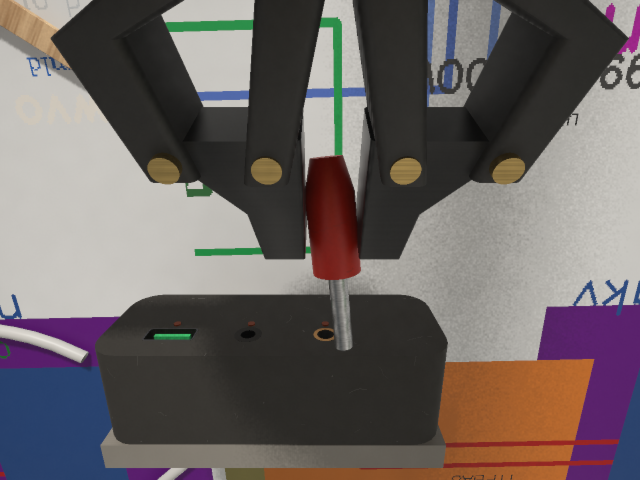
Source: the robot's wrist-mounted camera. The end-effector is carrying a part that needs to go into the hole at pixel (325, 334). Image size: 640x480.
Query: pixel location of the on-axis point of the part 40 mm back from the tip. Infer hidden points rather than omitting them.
(326, 164)
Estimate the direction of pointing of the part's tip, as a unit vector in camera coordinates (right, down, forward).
[0.10, 0.96, 0.25]
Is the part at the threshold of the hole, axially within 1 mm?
no
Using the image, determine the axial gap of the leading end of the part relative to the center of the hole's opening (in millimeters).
6.9 mm
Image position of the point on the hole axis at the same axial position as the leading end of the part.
(325, 311)
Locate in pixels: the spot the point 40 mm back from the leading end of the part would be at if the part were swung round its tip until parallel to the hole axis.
(348, 164)
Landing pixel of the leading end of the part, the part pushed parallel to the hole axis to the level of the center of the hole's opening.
(343, 373)
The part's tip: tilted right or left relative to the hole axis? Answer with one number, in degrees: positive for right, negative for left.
+6
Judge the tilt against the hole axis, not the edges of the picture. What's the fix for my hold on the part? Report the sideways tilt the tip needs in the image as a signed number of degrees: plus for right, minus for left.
-6°
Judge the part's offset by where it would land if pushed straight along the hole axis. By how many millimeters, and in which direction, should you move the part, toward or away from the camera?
16.0 mm away from the camera
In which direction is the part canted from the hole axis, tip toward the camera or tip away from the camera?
toward
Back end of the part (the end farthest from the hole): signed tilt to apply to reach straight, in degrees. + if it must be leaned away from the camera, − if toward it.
-3°
